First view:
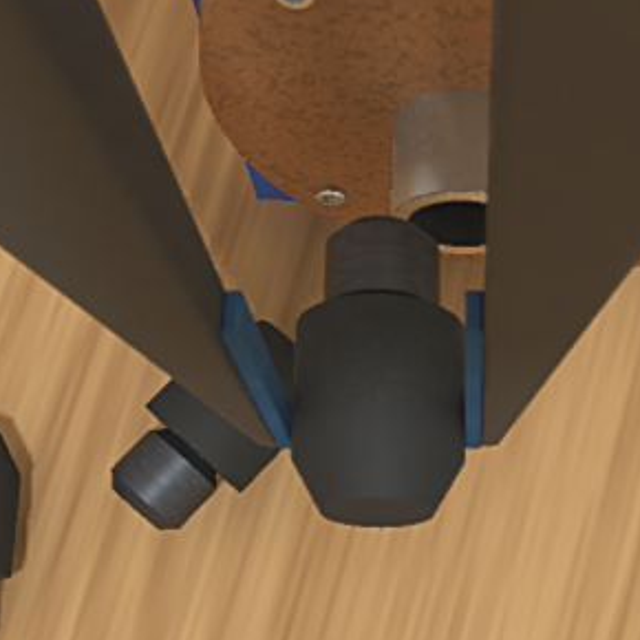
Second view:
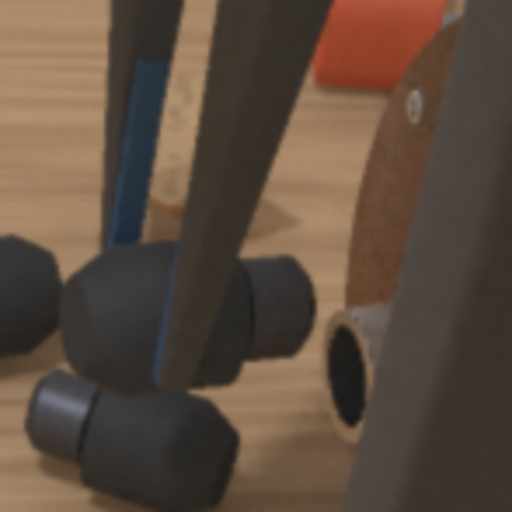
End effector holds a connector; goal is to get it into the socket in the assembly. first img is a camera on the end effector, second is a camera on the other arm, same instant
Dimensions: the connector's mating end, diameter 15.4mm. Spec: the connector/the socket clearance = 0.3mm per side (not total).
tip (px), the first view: (383, 235)
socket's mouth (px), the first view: (462, 224)
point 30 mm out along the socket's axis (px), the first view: (461, 431)
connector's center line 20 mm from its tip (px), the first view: (380, 374)
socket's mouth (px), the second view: (347, 376)
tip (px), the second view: (301, 305)
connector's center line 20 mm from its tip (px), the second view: (186, 315)
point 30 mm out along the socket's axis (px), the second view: (171, 408)
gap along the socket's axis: 4.6 mm
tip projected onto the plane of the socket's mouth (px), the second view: (328, 301)
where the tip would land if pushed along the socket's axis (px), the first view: (383, 203)
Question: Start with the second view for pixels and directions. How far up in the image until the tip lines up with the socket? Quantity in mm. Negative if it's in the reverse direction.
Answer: -11.7
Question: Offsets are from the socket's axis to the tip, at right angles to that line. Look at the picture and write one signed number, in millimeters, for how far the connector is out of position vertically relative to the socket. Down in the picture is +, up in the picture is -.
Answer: -11.7 mm
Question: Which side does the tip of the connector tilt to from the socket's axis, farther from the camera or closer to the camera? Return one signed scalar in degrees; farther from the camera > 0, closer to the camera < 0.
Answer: 3.8
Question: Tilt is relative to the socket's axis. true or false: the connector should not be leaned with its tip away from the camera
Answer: true
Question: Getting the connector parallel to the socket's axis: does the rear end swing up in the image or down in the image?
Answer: down
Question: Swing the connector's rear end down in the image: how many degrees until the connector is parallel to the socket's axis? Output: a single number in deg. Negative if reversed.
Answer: 4.0
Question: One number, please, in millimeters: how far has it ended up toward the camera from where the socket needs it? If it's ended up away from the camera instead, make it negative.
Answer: -4.2 mm
